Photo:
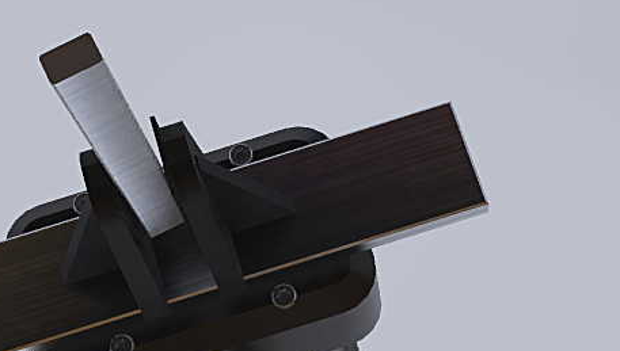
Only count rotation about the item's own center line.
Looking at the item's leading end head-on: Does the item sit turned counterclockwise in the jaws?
Yes
